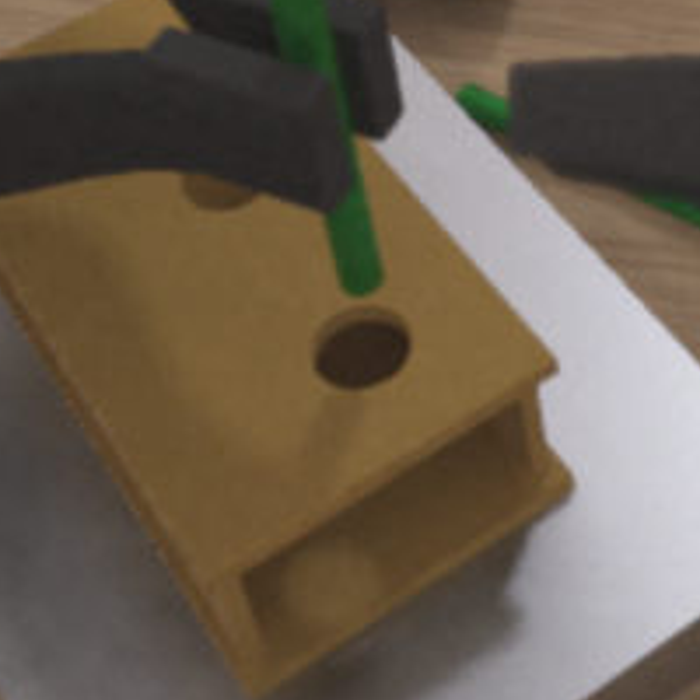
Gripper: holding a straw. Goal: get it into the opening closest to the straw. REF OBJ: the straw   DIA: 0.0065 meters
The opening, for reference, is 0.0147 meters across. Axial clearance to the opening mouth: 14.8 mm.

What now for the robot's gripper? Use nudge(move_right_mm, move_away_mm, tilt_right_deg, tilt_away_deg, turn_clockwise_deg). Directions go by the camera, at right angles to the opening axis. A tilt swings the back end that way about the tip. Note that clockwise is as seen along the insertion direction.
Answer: nudge(-2.3, -0.1, 0, 0, 0)
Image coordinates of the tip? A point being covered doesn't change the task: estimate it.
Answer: (361, 278)
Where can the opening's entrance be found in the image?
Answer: (361, 346)
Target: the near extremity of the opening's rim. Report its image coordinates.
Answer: (371, 387)
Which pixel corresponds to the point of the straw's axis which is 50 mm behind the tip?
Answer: (302, 25)
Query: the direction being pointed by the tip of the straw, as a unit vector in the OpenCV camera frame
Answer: [0.06, 0.74, 0.67]
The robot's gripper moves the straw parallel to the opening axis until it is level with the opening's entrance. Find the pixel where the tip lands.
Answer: (376, 341)
